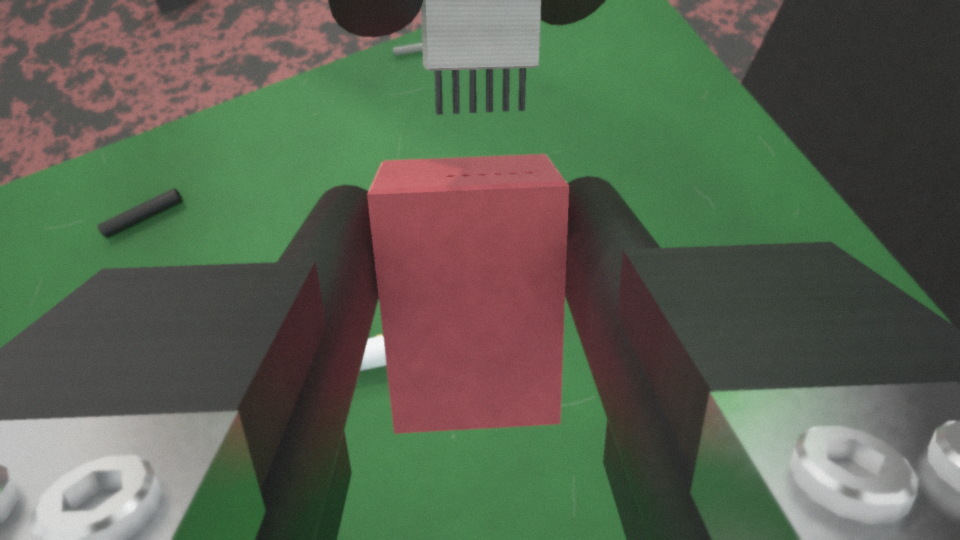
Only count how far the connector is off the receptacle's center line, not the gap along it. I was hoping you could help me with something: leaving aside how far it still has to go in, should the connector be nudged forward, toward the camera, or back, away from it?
back

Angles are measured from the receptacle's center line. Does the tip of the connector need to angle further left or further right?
Further right

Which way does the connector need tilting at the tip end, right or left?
Right

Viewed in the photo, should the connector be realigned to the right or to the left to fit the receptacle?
Right
